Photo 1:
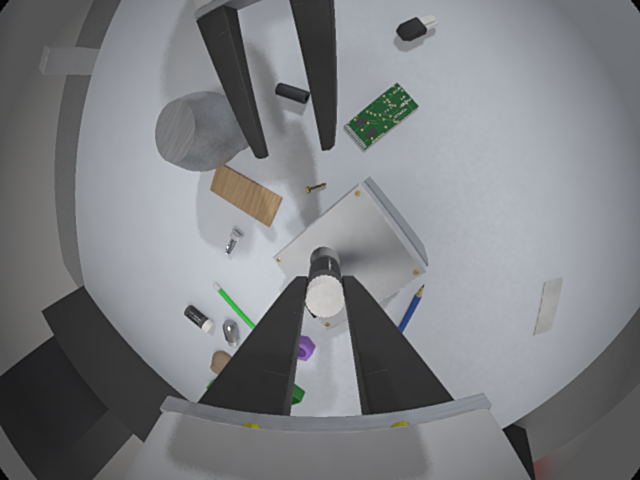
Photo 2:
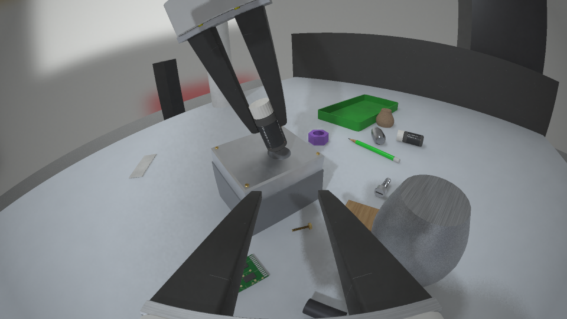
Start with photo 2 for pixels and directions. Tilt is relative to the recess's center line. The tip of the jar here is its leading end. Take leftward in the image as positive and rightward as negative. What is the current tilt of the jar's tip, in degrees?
-21.9°
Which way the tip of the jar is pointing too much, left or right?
It points too much to the right.
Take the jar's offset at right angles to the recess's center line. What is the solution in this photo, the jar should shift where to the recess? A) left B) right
B
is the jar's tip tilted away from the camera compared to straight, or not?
no
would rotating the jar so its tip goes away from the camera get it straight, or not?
yes
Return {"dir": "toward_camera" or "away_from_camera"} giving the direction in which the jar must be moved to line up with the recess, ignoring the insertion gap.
{"dir": "toward_camera"}
